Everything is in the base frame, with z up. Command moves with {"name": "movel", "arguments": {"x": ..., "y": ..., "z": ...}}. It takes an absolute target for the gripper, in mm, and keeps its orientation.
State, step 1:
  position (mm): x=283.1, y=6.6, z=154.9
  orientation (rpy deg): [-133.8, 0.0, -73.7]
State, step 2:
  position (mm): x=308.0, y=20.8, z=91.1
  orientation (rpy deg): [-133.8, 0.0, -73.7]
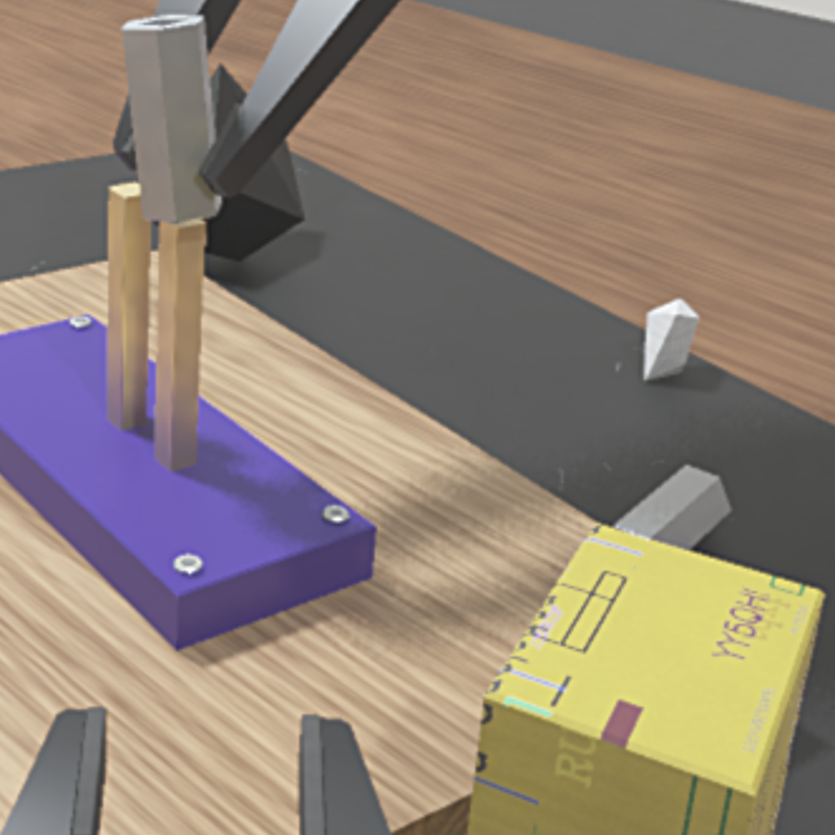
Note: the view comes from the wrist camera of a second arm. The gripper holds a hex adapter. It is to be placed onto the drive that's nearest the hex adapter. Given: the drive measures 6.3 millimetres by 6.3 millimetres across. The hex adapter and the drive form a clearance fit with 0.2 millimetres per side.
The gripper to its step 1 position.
{"name": "movel", "arguments": {"x": 283.1, "y": 6.6, "z": 154.9}}

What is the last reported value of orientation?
[-133.8, 0.0, -73.7]
